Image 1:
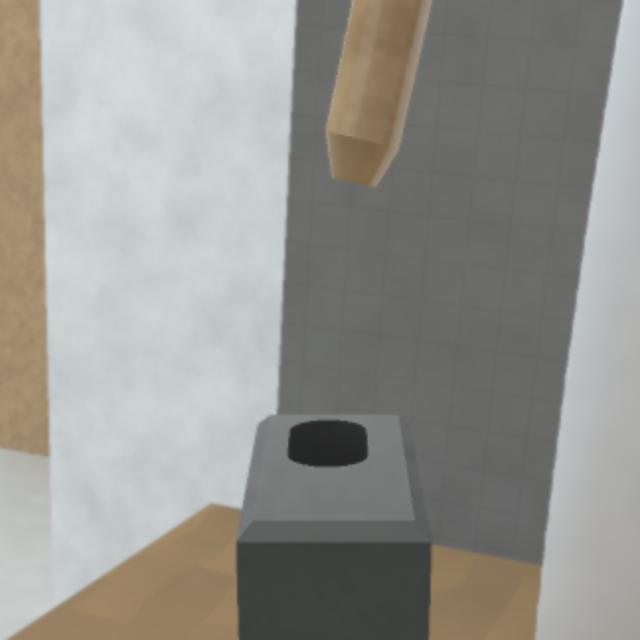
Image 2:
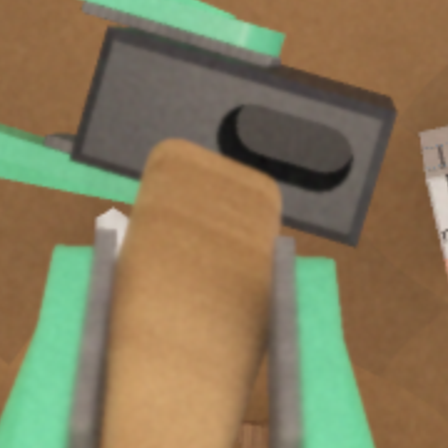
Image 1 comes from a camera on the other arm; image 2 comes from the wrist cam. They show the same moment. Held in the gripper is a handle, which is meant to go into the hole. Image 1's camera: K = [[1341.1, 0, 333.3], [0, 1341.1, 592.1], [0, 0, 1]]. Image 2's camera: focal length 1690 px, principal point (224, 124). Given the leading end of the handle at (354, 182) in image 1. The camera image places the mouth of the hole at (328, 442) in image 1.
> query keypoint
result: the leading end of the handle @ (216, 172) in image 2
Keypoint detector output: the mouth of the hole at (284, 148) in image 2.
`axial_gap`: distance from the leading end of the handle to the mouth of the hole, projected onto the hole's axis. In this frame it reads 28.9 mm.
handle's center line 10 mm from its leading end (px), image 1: (376, 78)
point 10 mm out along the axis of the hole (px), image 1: (327, 354)
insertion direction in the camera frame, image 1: [0.00, 0.92, 0.40]
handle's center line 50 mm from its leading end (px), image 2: (183, 351)
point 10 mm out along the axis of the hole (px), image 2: (280, 153)
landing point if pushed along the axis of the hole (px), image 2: (235, 155)
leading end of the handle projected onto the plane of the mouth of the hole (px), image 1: (352, 457)
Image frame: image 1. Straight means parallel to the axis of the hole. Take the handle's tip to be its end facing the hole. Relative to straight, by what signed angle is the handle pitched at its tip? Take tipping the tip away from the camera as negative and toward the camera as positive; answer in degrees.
+6°
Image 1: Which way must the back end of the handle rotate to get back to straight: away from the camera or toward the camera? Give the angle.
Toward the camera, 6°
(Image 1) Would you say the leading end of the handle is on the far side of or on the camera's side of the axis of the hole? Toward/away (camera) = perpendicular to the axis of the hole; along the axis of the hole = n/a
camera's side
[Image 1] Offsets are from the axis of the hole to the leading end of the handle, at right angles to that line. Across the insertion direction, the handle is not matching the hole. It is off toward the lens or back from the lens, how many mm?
Toward the lens, 5.8 mm.
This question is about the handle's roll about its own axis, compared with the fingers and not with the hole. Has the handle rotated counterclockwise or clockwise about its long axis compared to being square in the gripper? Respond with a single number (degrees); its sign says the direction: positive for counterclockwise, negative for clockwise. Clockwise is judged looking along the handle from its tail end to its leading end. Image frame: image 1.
-21
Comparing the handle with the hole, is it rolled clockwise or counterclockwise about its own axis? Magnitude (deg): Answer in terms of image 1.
clockwise, 8 degrees
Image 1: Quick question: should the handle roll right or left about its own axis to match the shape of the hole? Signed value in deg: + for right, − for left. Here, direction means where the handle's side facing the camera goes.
8
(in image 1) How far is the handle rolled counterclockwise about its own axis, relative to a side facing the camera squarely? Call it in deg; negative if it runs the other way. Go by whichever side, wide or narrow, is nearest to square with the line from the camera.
-7
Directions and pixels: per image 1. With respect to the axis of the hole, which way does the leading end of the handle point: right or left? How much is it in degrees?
left, 12 degrees
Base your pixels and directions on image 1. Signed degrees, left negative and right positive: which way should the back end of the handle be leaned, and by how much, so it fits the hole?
-12°
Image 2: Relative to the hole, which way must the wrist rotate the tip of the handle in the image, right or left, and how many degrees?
Right, 2 degrees
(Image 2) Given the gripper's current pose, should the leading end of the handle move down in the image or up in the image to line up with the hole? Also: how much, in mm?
up, 1.0 mm
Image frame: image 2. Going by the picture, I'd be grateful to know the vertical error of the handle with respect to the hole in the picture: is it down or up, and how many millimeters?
Down, 1.0 mm
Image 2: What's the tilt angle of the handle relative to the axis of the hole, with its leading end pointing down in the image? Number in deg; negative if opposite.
-14
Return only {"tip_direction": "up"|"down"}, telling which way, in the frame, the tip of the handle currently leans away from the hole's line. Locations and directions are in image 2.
{"tip_direction": "up"}
